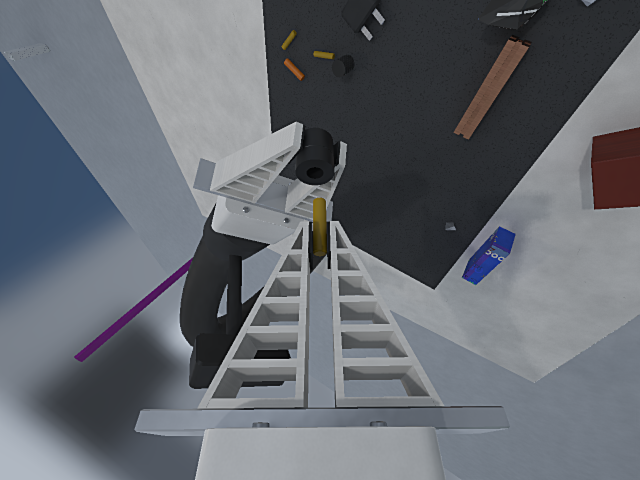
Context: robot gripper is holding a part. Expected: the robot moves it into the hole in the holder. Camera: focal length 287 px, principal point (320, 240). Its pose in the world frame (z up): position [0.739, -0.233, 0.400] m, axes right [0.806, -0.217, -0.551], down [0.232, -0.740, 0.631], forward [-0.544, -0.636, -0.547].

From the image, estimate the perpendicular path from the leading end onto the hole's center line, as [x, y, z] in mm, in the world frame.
[0.1, 5.4, 2.4]

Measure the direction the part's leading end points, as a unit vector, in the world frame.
[-0.47, 0.36, -0.81]

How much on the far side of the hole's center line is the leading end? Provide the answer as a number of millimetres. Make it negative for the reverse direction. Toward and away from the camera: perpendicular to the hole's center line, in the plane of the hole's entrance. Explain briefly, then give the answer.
Leading end at (319, 200), hole at (315, 173)
Gap along the axis ≈ 14.7 mm
Pushed straight in, it lands at (319, 179)
Its miss has a component of 6.2 px further from the camera
Scale that way ≈ 1.16 px/mm
Offset = 6.2 / 1.16 = 5.3 mm
Answer: +5.3

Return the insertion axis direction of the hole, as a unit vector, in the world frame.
[-0.47, 0.36, -0.81]
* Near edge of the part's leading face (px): (319, 197)
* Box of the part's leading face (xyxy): [314, 197, 324, 203]
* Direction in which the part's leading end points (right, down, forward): [-0.01, -0.89, 0.46]
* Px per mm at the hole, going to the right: 1.8
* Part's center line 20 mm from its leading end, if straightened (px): (319, 231)
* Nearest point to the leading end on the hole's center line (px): (315, 194)
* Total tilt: 0°
